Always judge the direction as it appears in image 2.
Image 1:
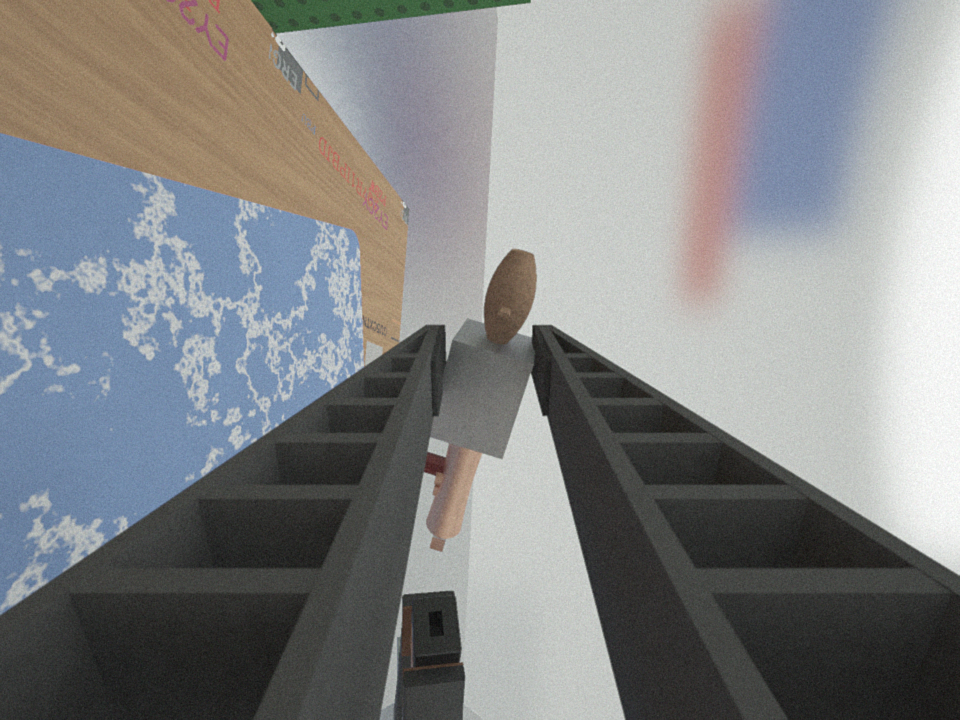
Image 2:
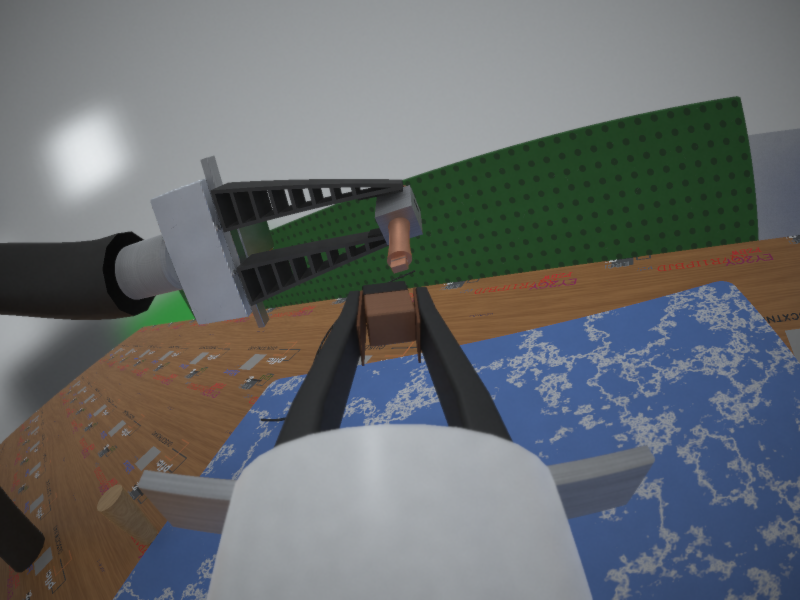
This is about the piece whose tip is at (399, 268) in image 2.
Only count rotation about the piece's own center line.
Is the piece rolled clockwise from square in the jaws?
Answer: No

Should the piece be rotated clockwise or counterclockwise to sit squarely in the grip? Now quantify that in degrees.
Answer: 8° clockwise
